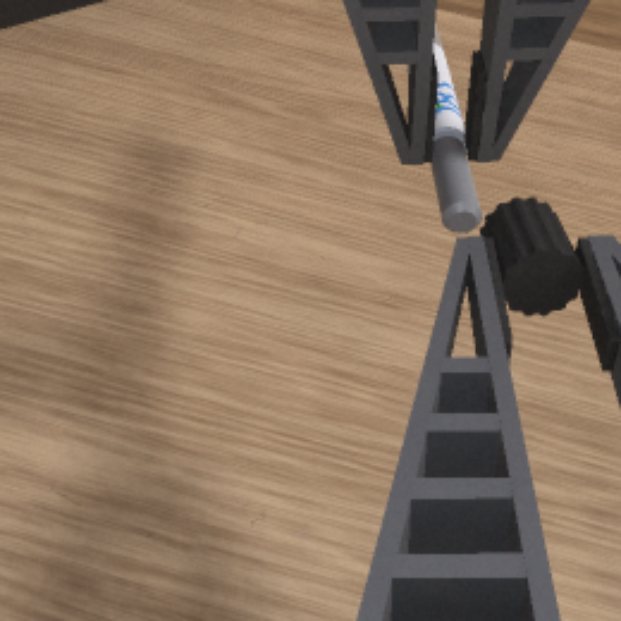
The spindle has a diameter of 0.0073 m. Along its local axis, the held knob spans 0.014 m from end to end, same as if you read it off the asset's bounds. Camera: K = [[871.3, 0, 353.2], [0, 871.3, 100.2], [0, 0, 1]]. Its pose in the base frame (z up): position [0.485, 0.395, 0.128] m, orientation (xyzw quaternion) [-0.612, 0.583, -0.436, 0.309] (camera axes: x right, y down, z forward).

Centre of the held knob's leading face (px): [519, 229]
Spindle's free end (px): [463, 222]
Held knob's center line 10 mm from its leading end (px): [534, 266]
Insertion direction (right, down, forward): [-0.04, -0.52, 0.85]
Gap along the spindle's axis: 2.3 mm
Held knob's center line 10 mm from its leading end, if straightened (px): [531, 268]
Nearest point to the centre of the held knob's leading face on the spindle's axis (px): [465, 230]
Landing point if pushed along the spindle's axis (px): [516, 221]

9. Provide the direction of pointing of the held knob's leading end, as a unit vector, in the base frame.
[1.00, 0.04, 0.03]

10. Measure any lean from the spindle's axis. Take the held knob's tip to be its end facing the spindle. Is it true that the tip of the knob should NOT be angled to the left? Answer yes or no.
yes

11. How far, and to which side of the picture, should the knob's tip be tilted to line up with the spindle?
4° to the right

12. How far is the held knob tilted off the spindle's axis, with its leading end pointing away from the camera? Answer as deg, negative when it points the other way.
2

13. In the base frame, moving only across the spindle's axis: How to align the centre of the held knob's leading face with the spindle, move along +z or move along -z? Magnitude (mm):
1.6 mm -z

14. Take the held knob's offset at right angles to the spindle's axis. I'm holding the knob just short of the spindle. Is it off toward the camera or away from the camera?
It's off away from the camera.

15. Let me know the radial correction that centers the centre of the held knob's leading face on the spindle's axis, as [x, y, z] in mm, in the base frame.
[0.1, 9.5, -1.6]
